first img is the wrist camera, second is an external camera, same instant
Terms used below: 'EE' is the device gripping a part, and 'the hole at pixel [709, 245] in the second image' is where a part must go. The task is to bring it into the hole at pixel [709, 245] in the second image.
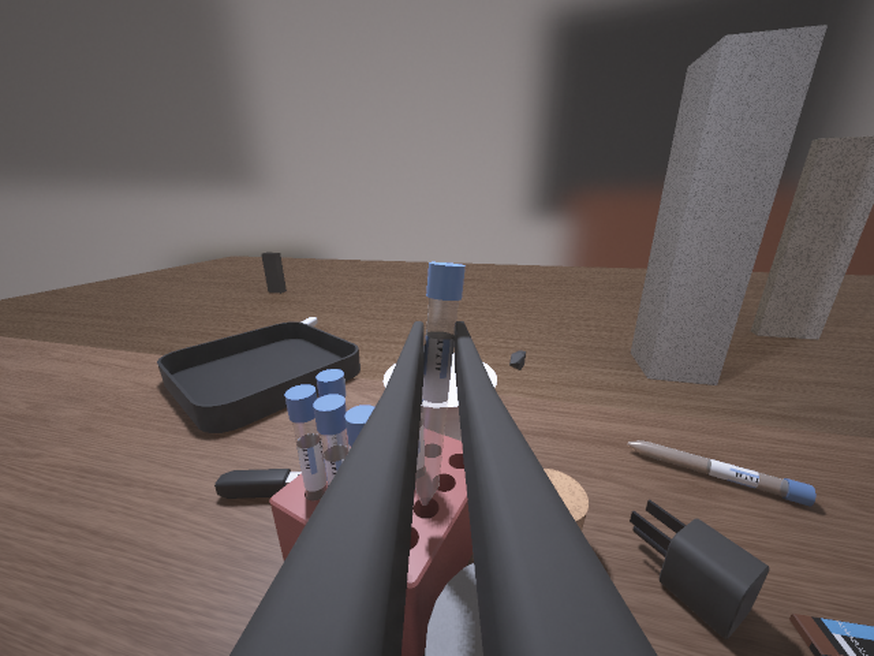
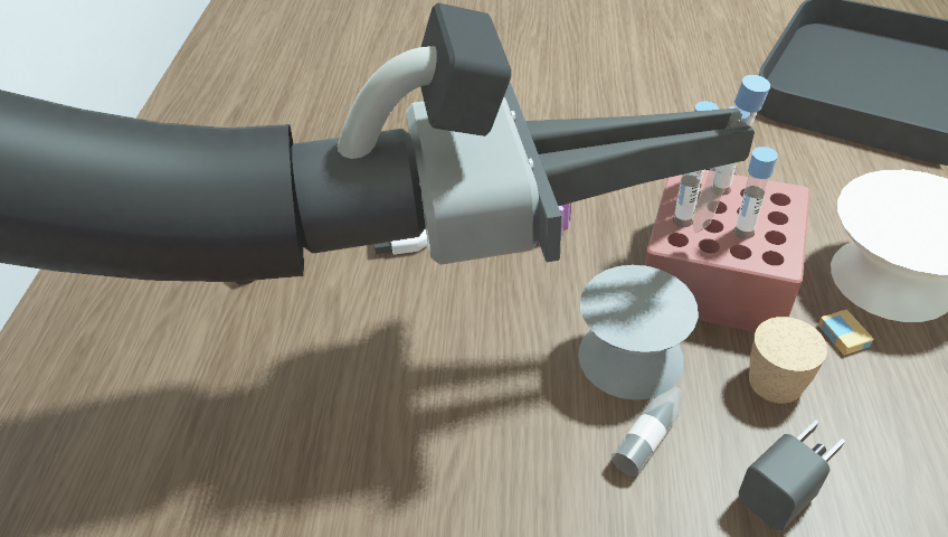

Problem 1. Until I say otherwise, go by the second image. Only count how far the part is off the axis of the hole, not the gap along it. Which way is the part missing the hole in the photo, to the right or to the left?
It's missing it to the left.

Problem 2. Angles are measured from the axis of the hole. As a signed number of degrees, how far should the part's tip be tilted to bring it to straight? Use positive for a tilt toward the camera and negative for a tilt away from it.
+2°

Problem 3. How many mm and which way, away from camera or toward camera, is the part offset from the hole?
4 mm toward the camera.

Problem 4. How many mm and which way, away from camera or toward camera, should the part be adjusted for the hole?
4 mm away from the camera.

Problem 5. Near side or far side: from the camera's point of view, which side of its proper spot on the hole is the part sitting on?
Near side

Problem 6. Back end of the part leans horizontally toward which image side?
Right

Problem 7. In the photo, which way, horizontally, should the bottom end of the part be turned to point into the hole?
Right
